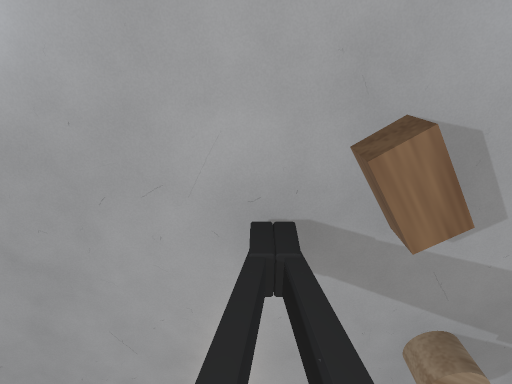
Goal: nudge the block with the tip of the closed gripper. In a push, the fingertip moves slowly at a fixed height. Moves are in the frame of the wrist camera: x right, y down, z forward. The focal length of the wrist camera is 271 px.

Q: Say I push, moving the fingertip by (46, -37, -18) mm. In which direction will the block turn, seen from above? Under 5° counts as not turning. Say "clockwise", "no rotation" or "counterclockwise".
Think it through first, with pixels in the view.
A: The push goes from (272, 241) to (390, 154).
In the view, it goes mostly right.
The center of mass is at (410, 185). Projected to the push's height, it's at (402, 180).
The push's line passes above the center of mass.
Pushing right, above the center of mass, turns it clockwise.
Answer: clockwise

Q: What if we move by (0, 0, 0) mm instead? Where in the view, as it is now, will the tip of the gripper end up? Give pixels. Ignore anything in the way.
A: (272, 241)

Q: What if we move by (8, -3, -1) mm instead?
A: (289, 234)
